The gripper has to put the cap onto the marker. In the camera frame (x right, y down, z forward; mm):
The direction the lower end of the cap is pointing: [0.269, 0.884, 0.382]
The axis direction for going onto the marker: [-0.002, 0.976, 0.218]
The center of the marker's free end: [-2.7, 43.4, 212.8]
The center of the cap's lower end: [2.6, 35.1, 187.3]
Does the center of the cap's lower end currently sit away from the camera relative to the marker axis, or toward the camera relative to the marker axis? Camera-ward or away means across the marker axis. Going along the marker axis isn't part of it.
Toward
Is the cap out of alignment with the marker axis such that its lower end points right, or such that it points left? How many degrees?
Right, 16 deg
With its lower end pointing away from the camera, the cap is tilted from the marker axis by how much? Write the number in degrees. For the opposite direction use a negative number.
11
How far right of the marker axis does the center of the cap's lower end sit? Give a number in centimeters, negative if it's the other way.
0.5
